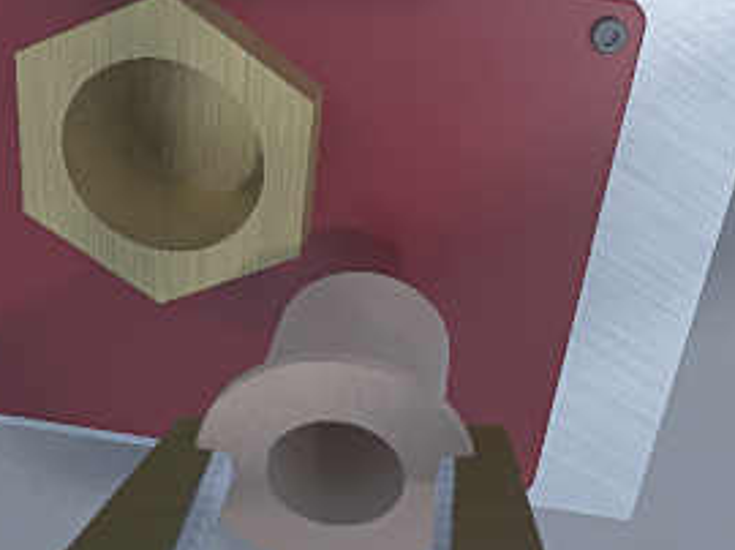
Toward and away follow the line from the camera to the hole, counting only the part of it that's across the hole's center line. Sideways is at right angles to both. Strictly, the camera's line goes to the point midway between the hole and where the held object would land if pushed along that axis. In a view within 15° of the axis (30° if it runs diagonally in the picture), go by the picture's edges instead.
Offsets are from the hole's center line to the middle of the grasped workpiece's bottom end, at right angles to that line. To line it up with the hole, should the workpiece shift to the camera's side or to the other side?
the camera's side

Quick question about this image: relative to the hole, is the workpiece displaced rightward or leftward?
It's displaced rightward.

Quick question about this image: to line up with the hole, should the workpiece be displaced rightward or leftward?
It should be displaced leftward.

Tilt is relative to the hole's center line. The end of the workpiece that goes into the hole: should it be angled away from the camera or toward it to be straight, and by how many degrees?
Away from the camera, 4°

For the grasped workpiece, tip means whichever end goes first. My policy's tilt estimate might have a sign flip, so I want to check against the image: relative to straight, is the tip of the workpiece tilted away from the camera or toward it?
The tip is tilted toward the camera.

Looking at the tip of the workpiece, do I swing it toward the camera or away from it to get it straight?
Away

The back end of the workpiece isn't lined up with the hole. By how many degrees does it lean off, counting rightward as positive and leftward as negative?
+3°

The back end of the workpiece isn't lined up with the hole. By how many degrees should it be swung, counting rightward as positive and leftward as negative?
-3°
